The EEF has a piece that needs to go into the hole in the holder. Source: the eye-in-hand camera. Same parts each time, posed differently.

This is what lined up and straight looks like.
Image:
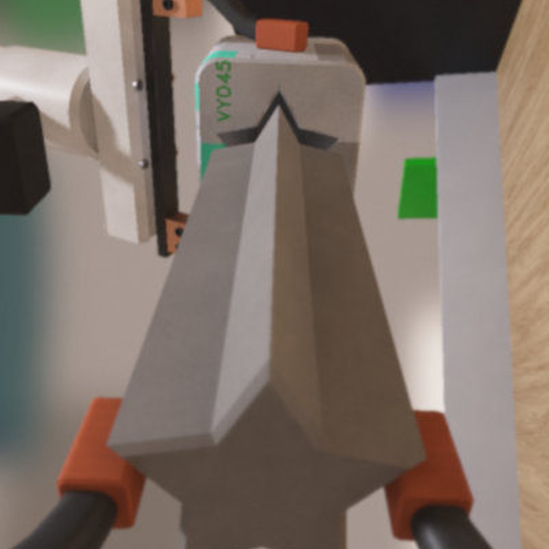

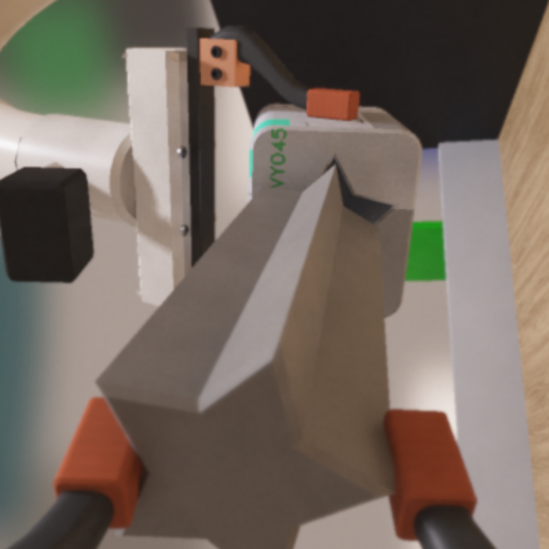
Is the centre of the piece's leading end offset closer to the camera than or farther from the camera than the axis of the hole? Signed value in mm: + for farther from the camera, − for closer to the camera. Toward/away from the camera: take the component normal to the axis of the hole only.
-1.8
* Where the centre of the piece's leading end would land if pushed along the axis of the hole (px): (313, 222)

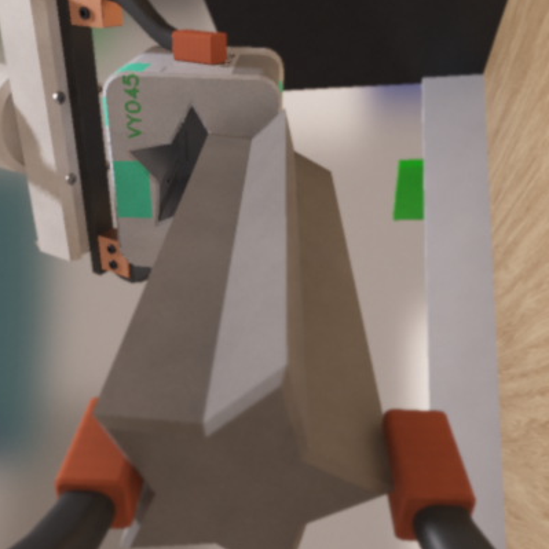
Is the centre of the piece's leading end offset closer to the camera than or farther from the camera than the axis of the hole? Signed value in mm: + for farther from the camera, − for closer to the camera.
-8.5
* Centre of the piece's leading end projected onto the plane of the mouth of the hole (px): (264, 169)

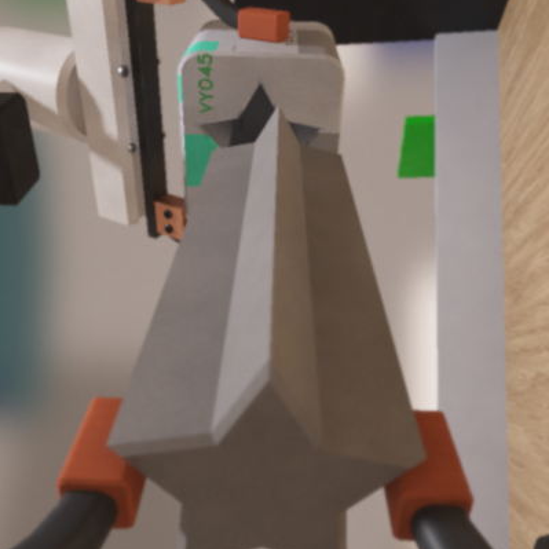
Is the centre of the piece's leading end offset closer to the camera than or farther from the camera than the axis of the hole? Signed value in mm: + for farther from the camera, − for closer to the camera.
-0.5
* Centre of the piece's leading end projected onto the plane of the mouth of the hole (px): (277, 146)

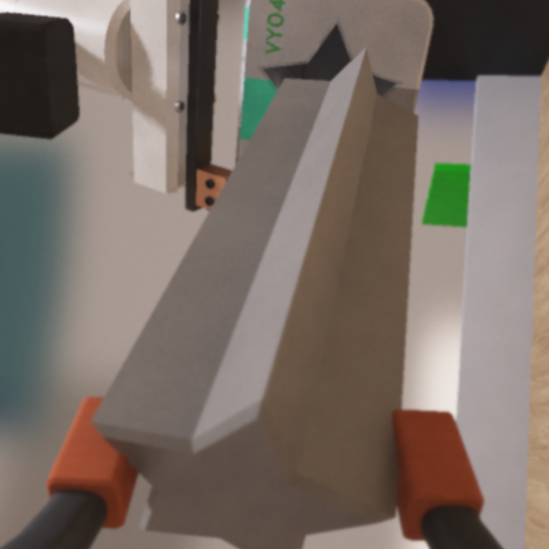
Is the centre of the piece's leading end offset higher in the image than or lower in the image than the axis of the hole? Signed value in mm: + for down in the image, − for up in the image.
2.7
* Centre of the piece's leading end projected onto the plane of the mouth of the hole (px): (344, 107)

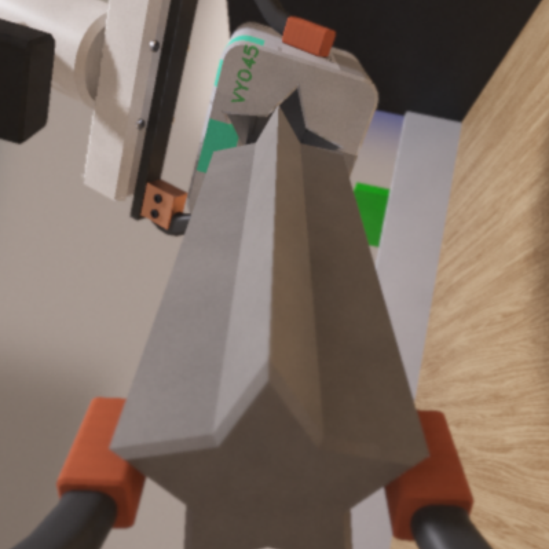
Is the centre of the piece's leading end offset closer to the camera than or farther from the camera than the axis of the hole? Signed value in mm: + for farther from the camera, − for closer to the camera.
0.0
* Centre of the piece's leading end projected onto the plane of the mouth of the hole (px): (278, 149)

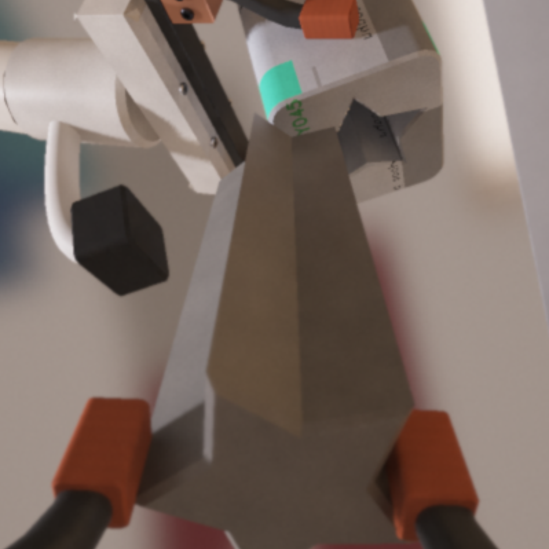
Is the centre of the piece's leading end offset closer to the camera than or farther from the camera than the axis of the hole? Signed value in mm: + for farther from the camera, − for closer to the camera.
-15.3
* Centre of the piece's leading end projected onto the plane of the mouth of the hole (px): (277, 145)
